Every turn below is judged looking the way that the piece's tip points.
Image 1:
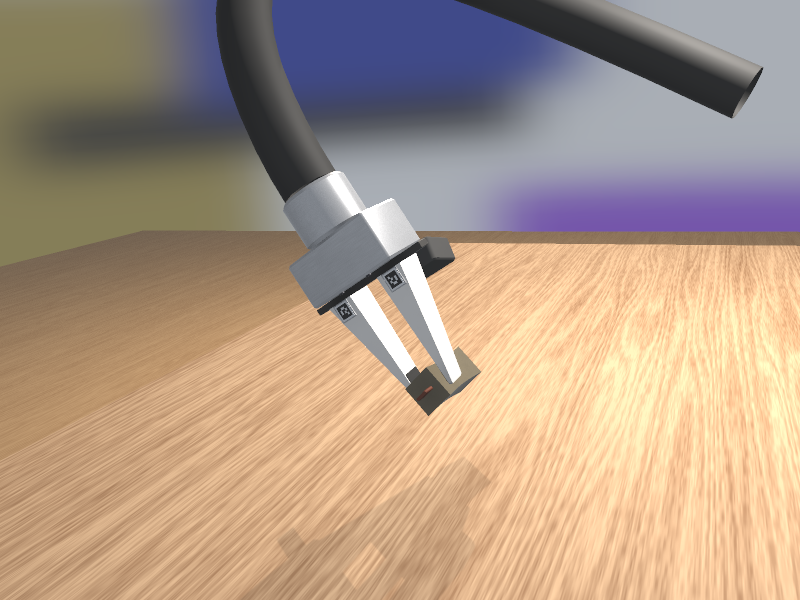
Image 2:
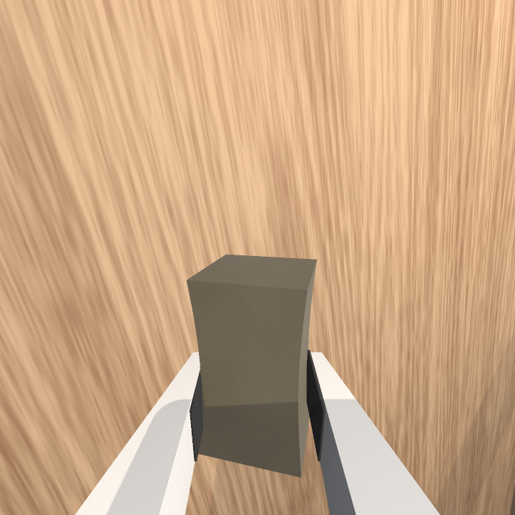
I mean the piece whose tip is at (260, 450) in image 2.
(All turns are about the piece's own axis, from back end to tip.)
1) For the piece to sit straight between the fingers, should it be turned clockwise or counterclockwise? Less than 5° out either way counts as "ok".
counterclockwise
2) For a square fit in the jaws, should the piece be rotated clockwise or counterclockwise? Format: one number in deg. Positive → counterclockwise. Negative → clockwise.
15
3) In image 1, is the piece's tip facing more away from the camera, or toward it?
toward
